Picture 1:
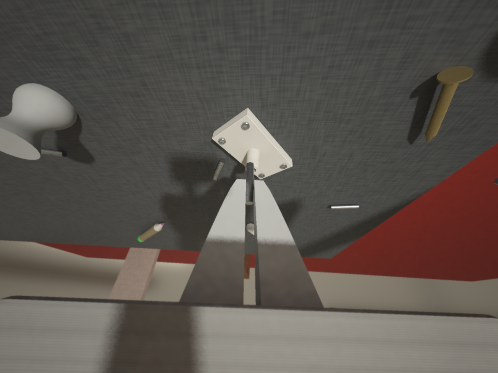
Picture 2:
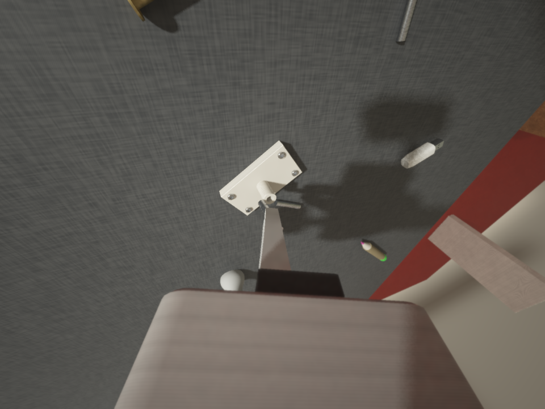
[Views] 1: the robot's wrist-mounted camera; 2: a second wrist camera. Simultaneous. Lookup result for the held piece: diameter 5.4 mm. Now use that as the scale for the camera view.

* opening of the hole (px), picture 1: x=252, y=170
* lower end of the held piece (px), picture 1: x=250, y=164
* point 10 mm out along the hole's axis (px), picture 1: x=251, y=181
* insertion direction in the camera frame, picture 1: [0.07, -0.83, 0.56]
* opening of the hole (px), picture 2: x=270, y=199
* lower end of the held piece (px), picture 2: x=261, y=202
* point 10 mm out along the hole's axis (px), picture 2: x=274, y=207
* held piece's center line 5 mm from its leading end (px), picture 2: x=263, y=206
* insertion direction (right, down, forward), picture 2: [-0.34, -0.64, 0.69]
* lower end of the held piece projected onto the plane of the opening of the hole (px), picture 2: x=261, y=202
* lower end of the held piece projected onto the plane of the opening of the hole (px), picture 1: x=250, y=164
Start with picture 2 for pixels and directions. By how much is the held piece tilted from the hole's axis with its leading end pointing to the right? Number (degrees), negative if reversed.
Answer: -6
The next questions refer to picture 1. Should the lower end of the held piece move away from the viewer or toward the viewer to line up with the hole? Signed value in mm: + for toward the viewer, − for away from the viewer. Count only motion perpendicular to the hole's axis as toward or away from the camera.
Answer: -7.0
